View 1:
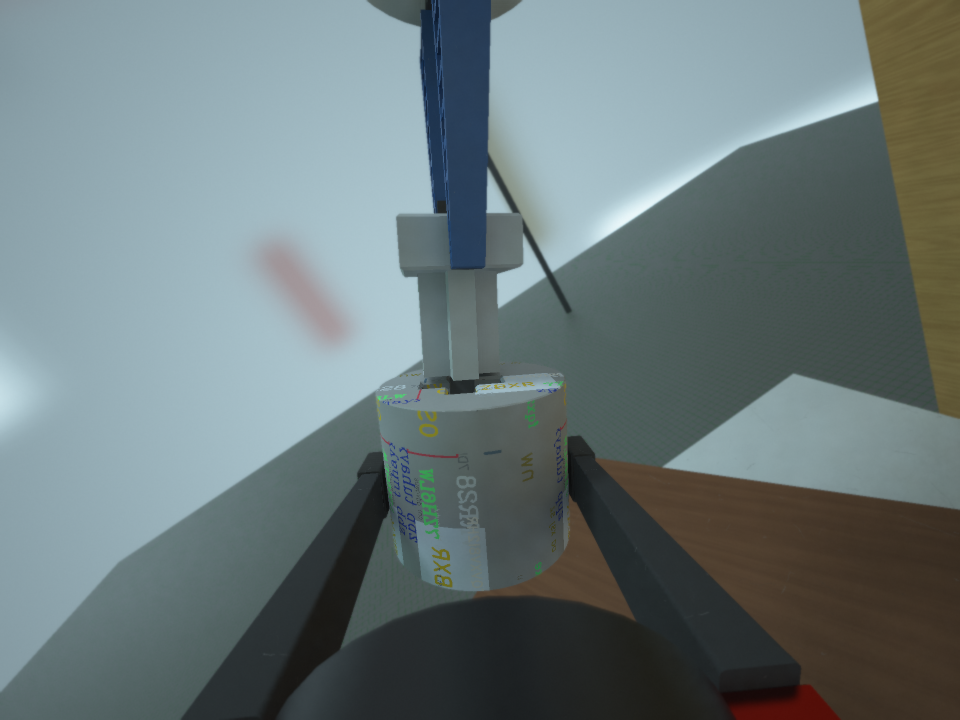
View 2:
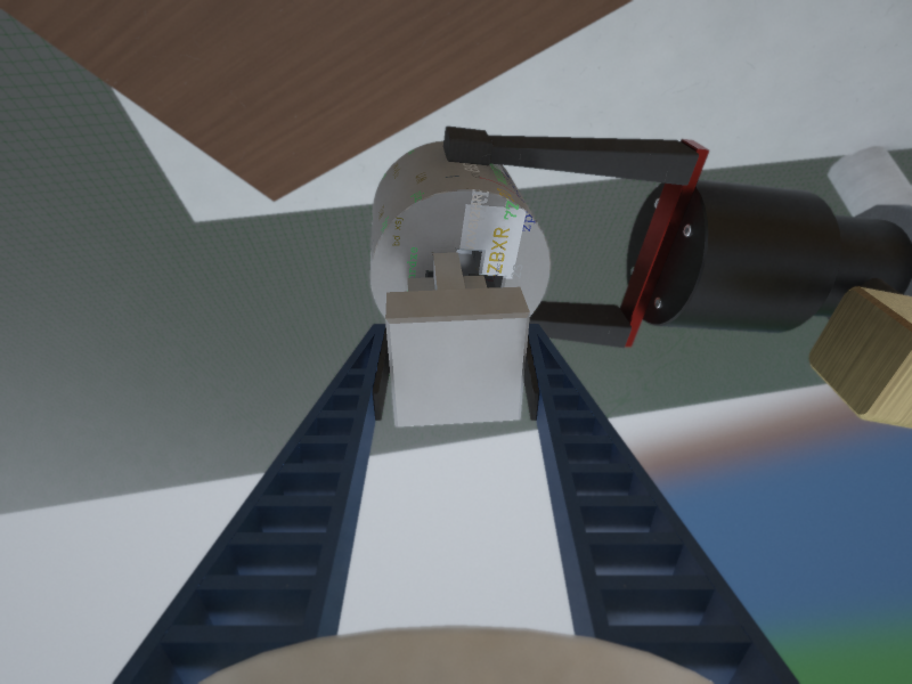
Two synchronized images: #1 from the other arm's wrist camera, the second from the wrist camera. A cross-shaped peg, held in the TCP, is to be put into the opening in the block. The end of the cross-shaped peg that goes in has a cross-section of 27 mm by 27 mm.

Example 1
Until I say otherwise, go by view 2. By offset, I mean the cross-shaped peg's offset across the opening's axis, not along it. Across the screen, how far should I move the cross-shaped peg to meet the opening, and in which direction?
6.7 mm to the right
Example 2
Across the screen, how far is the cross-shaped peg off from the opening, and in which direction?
6.7 mm to the left
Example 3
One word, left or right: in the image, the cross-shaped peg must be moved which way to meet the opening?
right
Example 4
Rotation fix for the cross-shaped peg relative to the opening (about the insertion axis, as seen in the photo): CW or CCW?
CW
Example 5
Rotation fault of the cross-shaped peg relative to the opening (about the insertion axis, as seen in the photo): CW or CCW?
CCW
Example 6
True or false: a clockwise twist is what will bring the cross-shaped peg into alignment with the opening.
True
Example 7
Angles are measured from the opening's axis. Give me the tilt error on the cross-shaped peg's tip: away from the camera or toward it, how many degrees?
Away from the camera, 2°
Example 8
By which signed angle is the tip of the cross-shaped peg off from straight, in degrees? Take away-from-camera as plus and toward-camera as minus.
+2°
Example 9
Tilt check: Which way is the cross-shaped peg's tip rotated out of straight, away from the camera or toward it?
The tip is rotated 2° away from the camera.
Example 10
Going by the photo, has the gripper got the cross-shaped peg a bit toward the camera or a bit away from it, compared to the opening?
A bit toward the camera, 2.2 mm.
